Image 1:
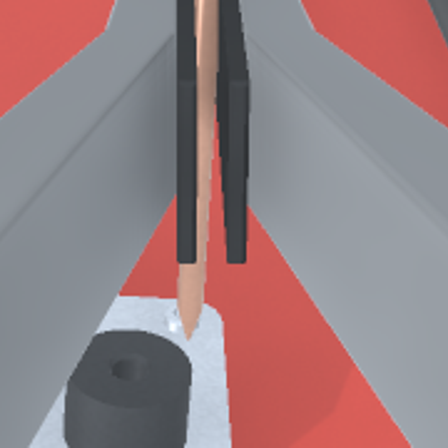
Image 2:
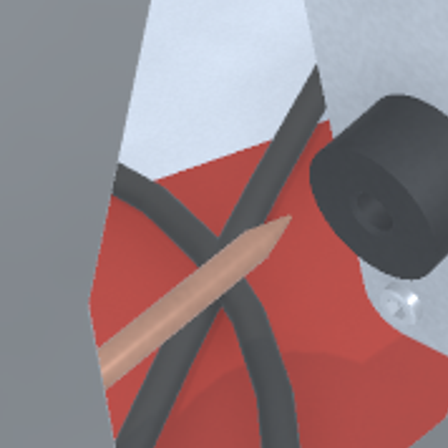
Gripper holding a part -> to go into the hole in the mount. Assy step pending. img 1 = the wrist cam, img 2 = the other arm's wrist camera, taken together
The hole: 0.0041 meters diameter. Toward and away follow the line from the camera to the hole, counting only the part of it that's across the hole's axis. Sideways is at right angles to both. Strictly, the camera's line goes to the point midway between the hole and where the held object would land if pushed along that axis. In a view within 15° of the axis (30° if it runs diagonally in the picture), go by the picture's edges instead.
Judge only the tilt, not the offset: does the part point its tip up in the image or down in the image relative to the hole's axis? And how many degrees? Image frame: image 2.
down, 2°

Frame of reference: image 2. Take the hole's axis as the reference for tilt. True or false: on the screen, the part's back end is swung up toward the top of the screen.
True

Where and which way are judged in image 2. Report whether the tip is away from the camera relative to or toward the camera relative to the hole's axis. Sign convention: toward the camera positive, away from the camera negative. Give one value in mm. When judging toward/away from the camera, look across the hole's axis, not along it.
-4.5

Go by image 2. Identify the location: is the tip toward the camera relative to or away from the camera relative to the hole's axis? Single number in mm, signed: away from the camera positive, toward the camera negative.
4.5

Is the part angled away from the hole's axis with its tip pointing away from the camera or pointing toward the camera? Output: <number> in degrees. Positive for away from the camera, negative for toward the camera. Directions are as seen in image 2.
5

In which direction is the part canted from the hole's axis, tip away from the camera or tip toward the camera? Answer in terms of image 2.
away
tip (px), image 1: (188, 339)
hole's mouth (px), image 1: (129, 366)
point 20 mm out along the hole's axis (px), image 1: (142, 205)
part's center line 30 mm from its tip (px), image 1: (201, 102)
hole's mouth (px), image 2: (371, 214)
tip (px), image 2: (289, 217)
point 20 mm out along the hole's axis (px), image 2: (210, 361)
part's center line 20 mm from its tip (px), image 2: (124, 351)
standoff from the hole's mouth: 3.7 mm
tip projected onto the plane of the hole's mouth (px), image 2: (317, 193)
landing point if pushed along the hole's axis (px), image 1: (185, 367)

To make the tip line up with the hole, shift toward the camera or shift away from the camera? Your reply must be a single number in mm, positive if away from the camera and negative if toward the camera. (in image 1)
-0.7

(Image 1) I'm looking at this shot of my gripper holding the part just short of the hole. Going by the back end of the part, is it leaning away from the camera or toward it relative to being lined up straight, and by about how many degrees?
Toward the camera, 5°

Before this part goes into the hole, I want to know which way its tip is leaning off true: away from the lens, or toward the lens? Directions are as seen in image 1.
Away from the lens
